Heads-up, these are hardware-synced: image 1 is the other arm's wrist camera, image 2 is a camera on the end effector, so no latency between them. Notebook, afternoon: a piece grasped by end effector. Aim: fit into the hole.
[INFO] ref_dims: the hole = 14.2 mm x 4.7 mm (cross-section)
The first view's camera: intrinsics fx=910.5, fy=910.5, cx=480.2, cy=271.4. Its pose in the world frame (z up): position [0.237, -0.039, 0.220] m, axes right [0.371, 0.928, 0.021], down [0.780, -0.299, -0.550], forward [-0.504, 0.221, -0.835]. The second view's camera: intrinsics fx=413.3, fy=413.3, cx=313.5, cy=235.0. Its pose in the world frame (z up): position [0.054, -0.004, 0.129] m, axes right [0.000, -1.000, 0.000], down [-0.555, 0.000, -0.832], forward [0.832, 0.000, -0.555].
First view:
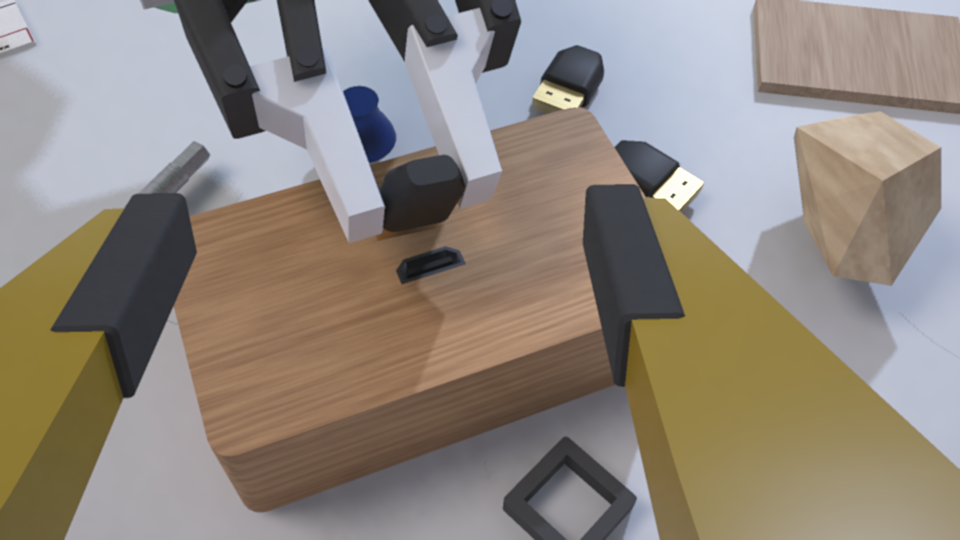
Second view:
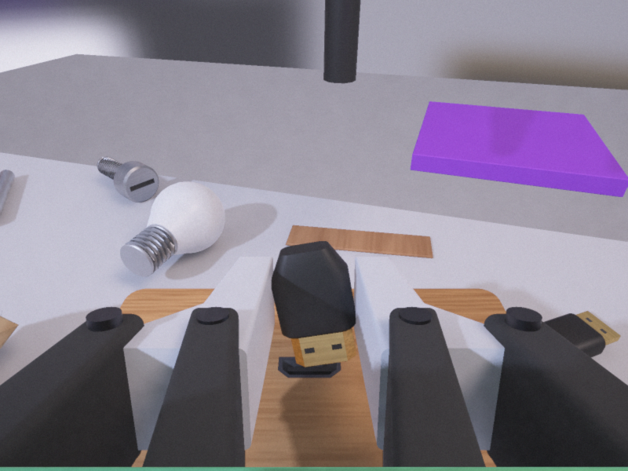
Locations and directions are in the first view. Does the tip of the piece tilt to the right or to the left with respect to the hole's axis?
left
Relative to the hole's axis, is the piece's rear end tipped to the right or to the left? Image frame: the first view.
right
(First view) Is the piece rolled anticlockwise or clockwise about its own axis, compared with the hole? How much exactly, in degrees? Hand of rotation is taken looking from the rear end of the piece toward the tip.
0°
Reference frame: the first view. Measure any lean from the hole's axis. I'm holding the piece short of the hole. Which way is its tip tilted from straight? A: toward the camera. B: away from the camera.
B
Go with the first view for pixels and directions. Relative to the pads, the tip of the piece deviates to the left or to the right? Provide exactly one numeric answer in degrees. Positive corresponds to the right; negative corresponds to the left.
-10
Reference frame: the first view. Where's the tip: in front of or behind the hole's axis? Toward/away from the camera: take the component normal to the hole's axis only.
behind
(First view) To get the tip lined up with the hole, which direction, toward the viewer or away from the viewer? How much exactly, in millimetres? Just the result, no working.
4.1 mm toward
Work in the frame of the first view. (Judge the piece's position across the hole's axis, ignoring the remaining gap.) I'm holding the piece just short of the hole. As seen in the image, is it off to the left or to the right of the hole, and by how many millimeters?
To the left, 5.4 mm
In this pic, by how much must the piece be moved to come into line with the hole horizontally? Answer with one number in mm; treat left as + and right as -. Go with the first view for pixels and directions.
-5.4 mm
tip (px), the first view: (403, 226)
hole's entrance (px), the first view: (429, 263)
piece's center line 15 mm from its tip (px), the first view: (418, 197)
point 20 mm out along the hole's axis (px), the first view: (426, 211)
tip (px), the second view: (326, 358)
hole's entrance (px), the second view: (309, 367)
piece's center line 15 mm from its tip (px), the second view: (314, 301)
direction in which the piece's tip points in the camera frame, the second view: [0.18, 0.94, 0.30]
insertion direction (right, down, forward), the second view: [0.00, 0.83, 0.55]
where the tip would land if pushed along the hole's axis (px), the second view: (325, 385)
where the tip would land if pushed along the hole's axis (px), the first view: (405, 250)
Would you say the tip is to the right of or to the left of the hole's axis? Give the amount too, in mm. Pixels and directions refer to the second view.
4.1 mm right
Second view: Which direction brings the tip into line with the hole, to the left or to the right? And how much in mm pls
4.1 mm left
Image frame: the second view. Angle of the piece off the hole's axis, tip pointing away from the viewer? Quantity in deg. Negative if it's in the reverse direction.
-16
